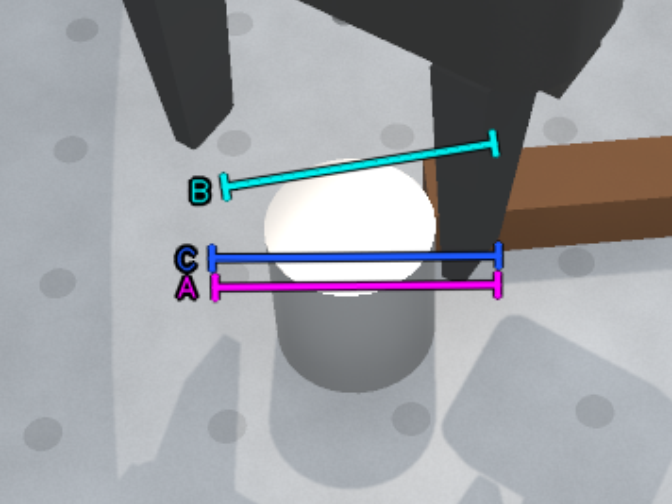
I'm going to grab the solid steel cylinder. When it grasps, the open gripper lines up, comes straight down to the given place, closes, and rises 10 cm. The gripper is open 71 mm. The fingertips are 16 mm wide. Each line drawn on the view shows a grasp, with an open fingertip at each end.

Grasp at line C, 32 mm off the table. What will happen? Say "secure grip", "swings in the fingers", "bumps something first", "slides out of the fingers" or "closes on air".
secure grip
